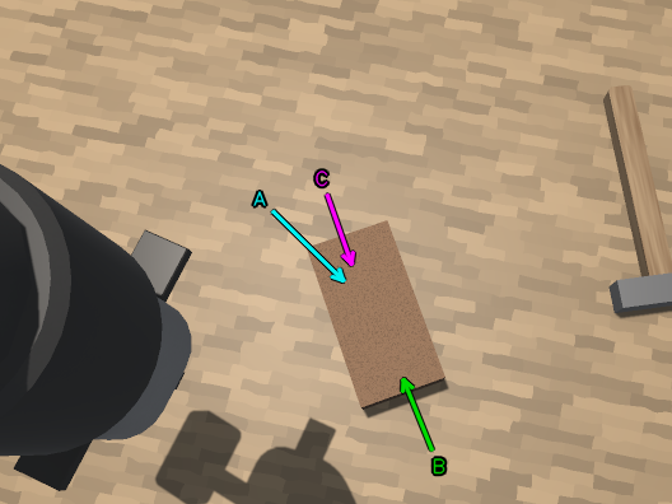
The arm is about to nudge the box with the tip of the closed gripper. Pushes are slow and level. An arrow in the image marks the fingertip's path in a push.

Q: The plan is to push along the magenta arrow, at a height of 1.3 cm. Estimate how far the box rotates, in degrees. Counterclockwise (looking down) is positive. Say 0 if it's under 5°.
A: 0
